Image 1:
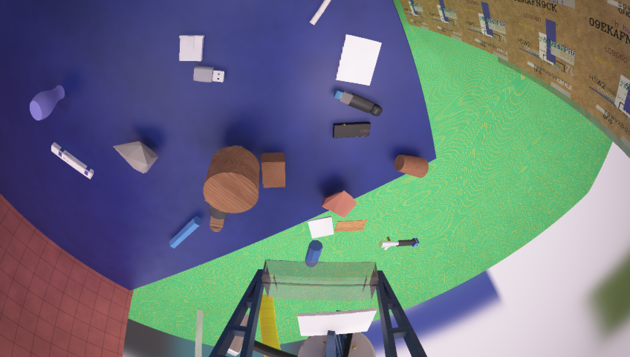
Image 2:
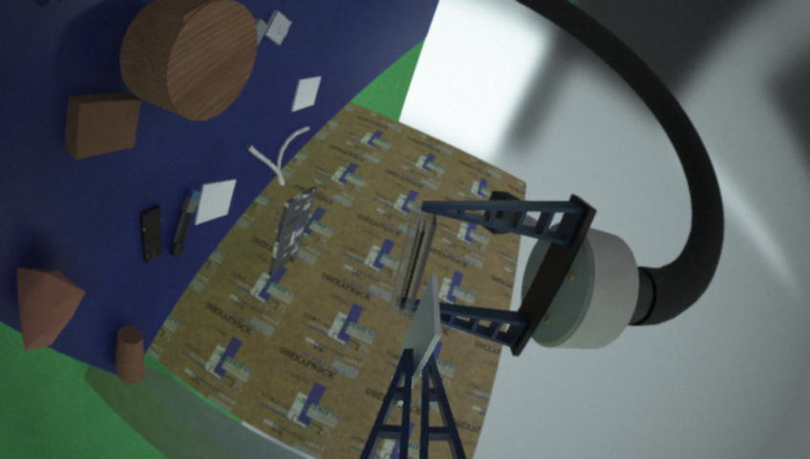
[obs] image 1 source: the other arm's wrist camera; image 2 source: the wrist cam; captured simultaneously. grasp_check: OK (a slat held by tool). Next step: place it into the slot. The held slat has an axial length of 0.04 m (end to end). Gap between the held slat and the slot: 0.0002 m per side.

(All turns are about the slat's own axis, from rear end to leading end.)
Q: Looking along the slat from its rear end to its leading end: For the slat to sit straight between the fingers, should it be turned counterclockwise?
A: yes
